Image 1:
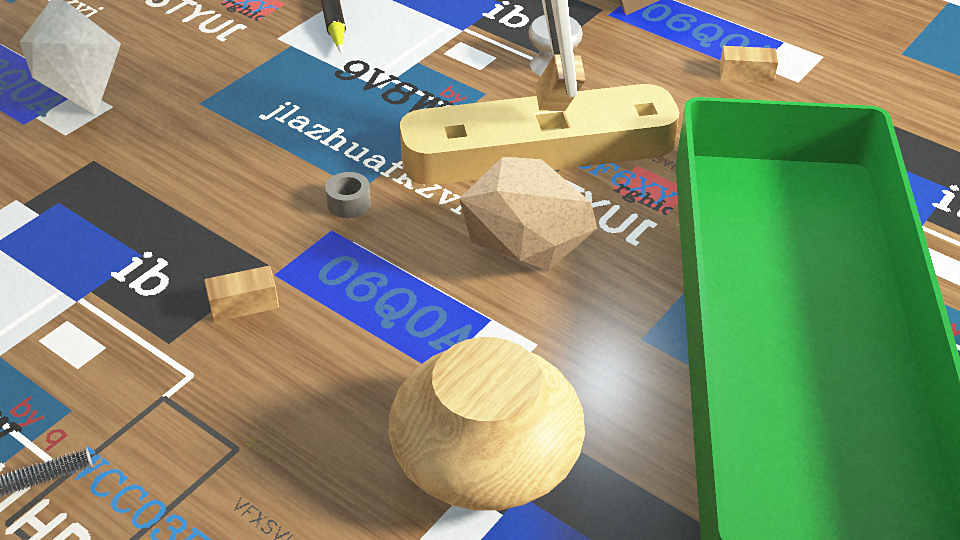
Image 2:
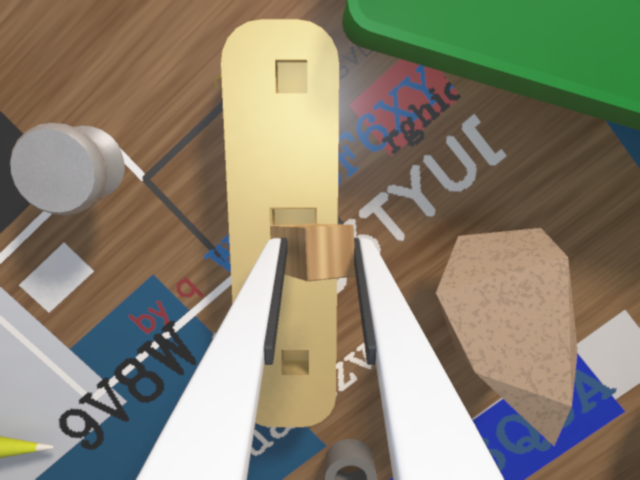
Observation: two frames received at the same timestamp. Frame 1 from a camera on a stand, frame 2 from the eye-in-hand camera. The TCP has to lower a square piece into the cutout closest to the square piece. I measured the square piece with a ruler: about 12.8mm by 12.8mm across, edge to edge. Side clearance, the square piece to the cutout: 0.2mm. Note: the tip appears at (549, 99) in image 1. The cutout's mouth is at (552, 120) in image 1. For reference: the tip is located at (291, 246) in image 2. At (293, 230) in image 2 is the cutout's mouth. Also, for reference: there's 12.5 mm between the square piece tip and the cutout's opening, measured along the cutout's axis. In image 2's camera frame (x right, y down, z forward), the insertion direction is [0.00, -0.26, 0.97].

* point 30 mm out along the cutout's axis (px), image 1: (555, 66)
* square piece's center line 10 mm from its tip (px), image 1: (556, 87)
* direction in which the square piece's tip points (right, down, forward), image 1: [-0.28, 0.39, 0.88]
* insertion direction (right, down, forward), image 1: [-0.01, 0.72, 0.70]
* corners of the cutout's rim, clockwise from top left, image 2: (271, 209), (314, 209), (314, 250), (272, 250)
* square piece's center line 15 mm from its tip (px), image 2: (311, 249)
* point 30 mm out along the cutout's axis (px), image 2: (287, 258)
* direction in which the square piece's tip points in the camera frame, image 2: [-0.40, -0.04, 0.91]
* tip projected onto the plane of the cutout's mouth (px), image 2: (293, 235)
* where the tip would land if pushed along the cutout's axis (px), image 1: (548, 120)

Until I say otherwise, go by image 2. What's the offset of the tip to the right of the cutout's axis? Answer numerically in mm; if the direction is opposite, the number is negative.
0.1

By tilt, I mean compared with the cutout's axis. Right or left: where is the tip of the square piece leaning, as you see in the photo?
left

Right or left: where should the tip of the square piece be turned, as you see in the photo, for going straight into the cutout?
right

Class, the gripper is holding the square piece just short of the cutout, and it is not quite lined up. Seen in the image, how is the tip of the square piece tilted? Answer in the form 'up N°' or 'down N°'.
down 11°

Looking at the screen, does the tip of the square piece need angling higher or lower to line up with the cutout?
Higher

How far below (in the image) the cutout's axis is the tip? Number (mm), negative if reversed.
1.8

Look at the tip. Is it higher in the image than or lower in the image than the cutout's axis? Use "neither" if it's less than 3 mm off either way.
neither

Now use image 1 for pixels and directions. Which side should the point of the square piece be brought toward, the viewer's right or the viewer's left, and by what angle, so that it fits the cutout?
The viewer's right, 17°

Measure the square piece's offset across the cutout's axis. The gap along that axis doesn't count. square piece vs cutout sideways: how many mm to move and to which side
1.7 mm, right

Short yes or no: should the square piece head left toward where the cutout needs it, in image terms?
No
